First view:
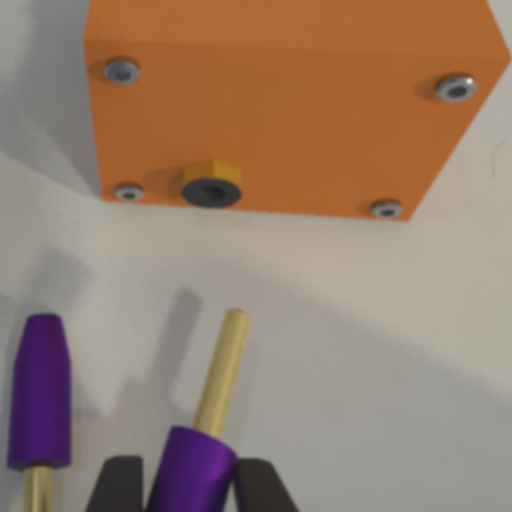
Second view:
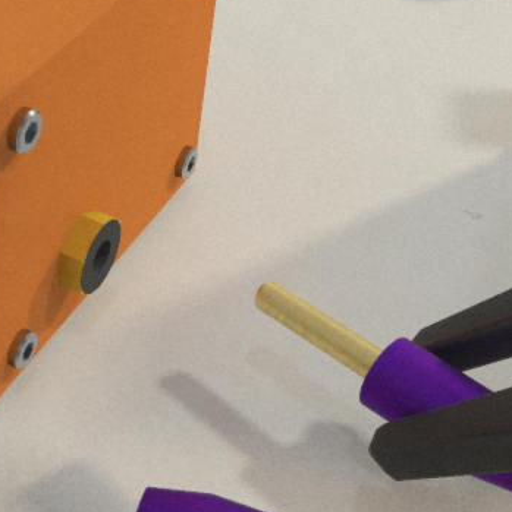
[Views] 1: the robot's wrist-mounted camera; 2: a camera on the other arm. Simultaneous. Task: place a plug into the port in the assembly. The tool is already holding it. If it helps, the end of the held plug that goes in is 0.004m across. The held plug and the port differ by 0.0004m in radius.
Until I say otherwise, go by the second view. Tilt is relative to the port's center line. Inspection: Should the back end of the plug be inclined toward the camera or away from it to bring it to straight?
The back end should be inclined 13° away from the camera.
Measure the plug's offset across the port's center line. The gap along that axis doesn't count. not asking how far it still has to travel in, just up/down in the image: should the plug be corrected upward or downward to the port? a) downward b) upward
a
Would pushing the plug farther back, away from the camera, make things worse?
Yes
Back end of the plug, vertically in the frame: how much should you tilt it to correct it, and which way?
10°, up
